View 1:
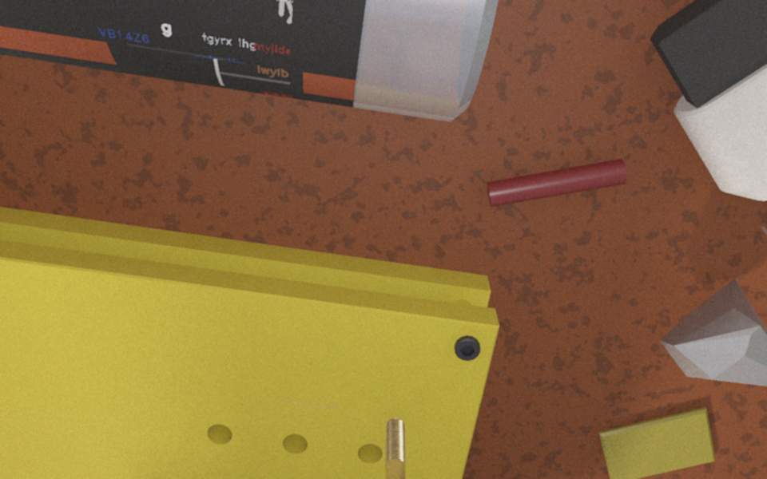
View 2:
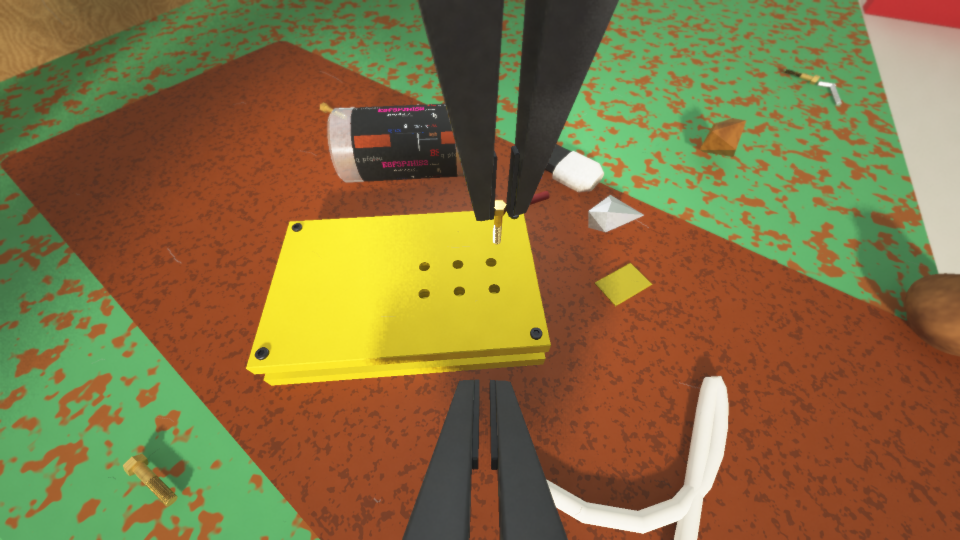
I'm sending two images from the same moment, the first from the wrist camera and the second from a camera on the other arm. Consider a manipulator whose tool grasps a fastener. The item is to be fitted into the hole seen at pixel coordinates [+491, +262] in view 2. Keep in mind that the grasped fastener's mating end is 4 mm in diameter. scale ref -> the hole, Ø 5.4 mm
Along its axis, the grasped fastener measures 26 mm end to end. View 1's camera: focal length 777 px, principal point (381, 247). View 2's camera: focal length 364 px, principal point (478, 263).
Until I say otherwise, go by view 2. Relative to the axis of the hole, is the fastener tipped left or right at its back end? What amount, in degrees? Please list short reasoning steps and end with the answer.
Leading end at (496, 241)
20 mm back along its center line: (498, 214)
If it were straight, that would be at (498, 214)
The difference has a component of 0.0 px right
At about 2.19 px/mm, that's 0.0 / 2.19 = 0.0 mm
Its back end leans asin(0.0 / 20) = 0° that way
So: 0 deg
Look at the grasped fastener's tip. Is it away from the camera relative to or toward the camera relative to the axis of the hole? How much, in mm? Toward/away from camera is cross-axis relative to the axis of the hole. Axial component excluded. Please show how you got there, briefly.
View 2: leading end at (496, 241), hole at (491, 262)
View 1: leading end at (395, 424), hole at (370, 453)
Let g be the gap along the axis, d the offset away from view 2's camera, and s the offset to the right in view 2
s ≈ 2.3 mm
In view 2 it looks 10.6 mm out along the axis: 0.58 g + 0.81 d - 0.01 s = 10.6
In view 1 it looks -6.0 mm out along the axis: 0.63 g - 0.75 d + 0.2 s = -6.0
Solving: g = 2.9 mm, d = 11.0 mm
So: 11.0 mm away
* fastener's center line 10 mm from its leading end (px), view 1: (395, 456)
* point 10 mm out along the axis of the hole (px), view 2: (491, 249)
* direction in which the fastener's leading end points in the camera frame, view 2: [0.00, 0.58, 0.82]
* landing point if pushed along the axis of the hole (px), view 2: (496, 245)
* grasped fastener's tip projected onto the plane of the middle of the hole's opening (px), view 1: (395, 416)
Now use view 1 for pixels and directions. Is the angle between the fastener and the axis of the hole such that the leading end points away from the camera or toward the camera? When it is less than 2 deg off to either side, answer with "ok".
ok
